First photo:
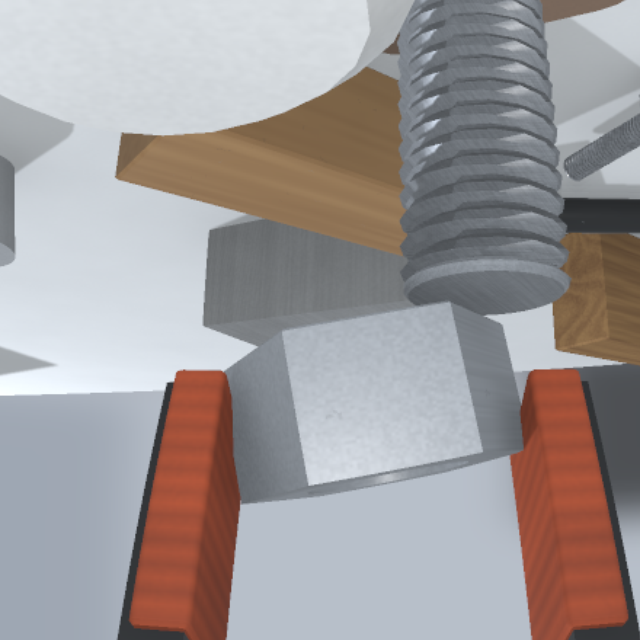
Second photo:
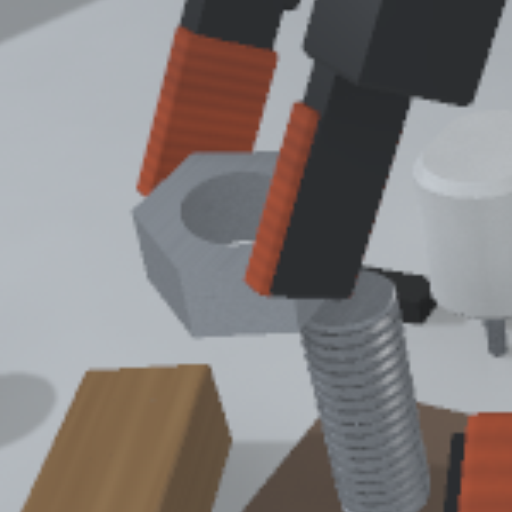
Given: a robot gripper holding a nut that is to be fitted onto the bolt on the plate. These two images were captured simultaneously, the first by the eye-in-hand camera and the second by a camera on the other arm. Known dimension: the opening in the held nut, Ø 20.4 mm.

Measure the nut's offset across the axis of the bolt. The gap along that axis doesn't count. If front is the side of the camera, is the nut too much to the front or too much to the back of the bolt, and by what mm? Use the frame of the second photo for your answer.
Too much to the back, 8.7 mm.
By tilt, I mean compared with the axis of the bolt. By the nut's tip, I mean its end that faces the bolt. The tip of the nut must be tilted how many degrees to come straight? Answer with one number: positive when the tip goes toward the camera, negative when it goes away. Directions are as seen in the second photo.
+10°
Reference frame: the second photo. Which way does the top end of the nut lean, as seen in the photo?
Right
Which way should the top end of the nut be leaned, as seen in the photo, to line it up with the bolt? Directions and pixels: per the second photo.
Left
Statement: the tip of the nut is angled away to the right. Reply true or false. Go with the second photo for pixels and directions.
false
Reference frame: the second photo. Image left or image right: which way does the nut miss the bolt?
Image left
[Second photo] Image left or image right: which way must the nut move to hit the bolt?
Image right
